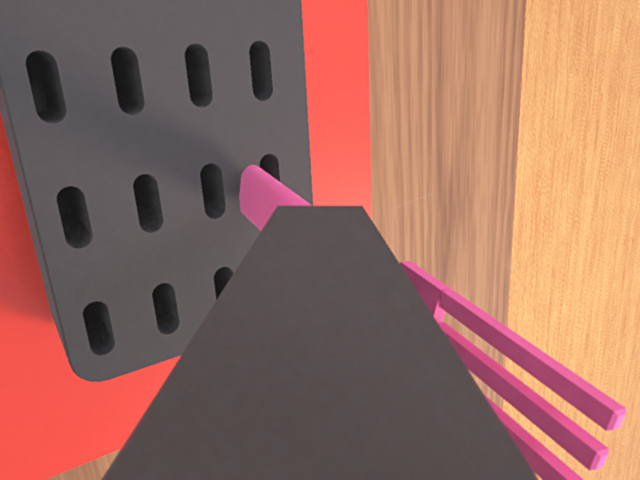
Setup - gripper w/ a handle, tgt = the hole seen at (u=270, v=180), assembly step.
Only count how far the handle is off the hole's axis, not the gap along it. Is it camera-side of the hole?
Yes.
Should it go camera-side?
No.
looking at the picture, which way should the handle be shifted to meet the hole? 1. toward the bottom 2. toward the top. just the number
2
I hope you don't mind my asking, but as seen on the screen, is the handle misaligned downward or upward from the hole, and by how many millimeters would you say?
Downward, 4.0 mm
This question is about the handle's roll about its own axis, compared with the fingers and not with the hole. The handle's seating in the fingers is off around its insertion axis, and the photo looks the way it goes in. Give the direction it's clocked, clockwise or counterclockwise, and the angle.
clockwise, 10°
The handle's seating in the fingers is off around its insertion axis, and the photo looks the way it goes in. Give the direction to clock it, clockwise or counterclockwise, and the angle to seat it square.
counterclockwise, 10°
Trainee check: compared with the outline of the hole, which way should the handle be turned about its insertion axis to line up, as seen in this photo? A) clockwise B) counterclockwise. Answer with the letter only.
B
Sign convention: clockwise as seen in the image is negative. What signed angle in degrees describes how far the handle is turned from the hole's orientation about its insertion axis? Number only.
-10
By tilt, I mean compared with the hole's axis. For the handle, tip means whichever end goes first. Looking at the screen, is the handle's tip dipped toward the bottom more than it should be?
No
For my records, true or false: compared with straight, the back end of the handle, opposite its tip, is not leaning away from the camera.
True
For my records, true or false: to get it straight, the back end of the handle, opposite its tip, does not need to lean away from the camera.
False
